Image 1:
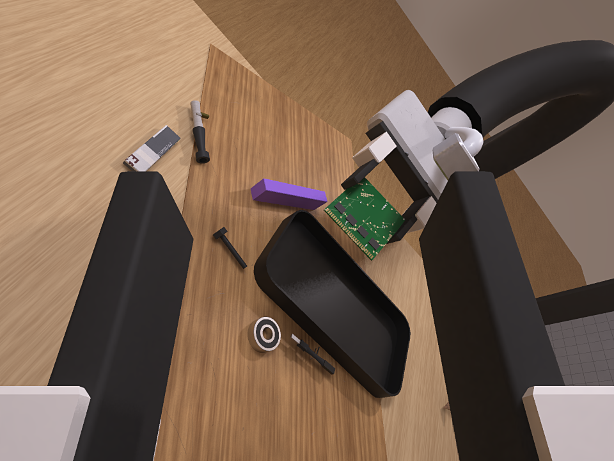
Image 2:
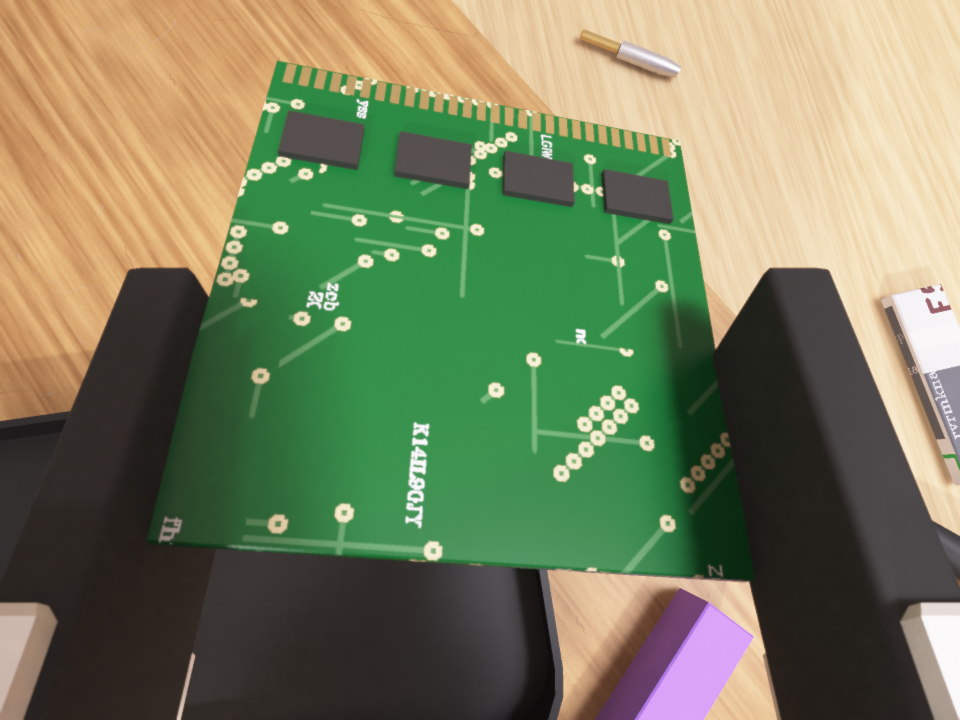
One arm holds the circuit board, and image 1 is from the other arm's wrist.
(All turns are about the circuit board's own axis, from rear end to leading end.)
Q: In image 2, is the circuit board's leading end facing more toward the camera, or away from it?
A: away
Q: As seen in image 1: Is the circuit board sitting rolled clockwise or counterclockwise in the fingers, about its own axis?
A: counterclockwise
